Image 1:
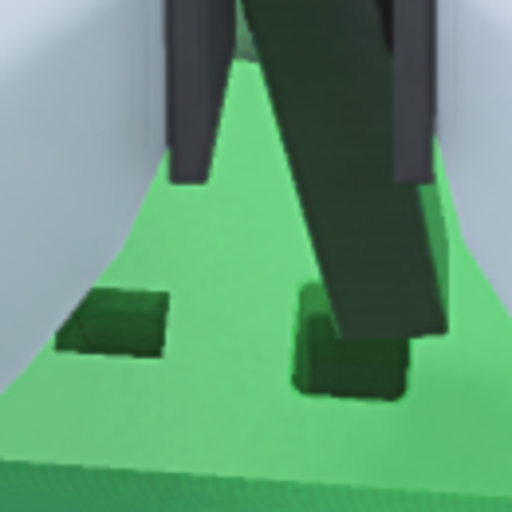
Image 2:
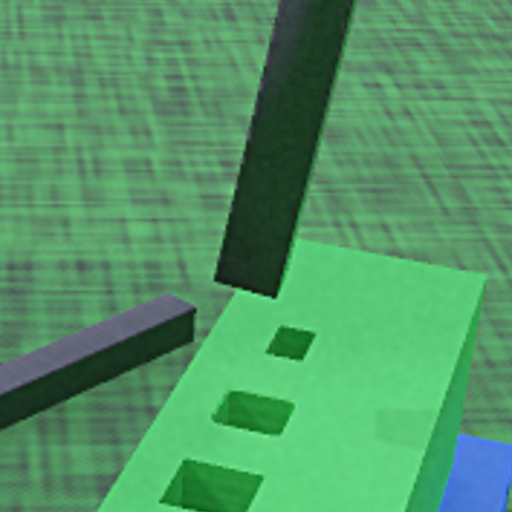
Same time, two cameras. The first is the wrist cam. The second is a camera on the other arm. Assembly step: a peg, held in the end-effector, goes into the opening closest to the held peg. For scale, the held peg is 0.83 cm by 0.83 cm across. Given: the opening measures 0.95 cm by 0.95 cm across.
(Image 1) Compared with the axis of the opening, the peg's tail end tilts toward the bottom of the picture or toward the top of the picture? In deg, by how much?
7° up
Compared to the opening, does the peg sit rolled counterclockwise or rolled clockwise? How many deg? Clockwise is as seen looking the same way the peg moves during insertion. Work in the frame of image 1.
4° counterclockwise
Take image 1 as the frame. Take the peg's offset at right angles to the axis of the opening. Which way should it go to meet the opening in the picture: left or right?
Left
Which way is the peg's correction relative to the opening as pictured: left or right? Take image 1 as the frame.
Left
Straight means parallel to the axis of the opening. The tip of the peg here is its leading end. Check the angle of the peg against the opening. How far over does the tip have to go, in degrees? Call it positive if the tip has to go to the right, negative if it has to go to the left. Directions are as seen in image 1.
-5°
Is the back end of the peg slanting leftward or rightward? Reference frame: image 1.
It slants leftward.
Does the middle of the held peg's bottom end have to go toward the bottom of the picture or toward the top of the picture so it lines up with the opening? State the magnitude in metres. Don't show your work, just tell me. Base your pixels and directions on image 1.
0.0018 m up
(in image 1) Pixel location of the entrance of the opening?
x=352, y=339
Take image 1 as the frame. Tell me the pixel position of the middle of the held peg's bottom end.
x=392, y=285
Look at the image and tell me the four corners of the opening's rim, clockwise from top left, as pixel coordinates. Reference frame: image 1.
x=301, y=278, x=414, y=286, x=406, y=401, x=290, y=392
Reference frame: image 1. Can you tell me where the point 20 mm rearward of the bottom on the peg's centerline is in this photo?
x=364, y=165
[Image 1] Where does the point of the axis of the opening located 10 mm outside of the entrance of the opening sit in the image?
x=350, y=305
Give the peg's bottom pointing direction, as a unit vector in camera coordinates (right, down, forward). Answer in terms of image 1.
[0.09, 0.61, 0.79]
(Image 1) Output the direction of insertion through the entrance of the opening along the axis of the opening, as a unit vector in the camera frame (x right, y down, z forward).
[0.00, 0.50, 0.86]
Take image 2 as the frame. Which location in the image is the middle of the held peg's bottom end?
x=250, y=278
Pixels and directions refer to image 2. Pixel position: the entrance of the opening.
x=254, y=410
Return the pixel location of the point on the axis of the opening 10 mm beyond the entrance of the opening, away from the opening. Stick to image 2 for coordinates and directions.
x=261, y=347
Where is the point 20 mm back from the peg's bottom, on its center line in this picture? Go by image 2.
x=286, y=131
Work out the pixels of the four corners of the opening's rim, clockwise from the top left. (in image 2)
x=230, y=386, x=297, y=401, x=279, y=435, x=211, y=420
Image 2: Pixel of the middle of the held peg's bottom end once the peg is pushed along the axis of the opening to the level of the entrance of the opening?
x=236, y=421
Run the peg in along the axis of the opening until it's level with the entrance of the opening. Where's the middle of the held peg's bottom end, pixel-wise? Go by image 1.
x=393, y=360
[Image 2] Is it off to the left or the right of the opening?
left
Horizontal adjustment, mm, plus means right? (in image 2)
2.2 mm
